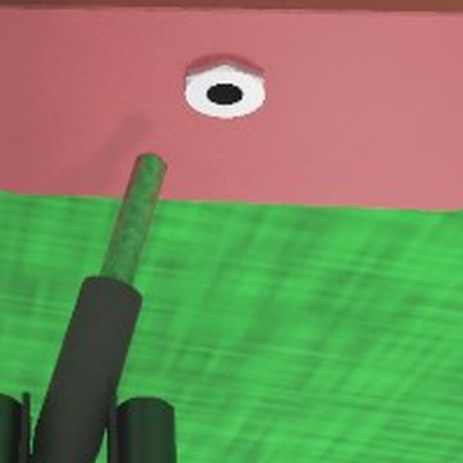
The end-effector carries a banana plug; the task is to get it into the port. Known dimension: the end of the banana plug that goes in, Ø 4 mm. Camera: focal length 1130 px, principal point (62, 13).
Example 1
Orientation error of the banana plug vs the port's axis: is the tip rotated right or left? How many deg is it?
right, 12°
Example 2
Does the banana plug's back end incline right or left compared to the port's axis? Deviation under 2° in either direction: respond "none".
left
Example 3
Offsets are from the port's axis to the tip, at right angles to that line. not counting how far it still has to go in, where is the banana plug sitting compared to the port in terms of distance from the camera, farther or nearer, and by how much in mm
nearer, 1.2 mm
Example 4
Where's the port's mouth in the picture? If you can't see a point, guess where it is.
(224, 94)
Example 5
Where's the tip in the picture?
(152, 159)
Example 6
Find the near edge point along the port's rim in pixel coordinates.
(225, 82)
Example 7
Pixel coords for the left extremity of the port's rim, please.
(205, 93)
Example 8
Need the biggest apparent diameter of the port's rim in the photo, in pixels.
38 px
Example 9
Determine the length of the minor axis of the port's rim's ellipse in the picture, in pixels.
22 px
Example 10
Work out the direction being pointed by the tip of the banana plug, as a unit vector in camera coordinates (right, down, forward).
[0.30, -0.75, 0.59]
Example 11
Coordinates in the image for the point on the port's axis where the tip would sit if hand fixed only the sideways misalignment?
(224, 168)
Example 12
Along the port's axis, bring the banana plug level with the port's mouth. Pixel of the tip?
(157, 85)
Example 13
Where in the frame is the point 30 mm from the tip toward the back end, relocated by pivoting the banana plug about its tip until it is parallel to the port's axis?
(138, 401)
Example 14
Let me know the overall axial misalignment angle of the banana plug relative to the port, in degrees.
12°
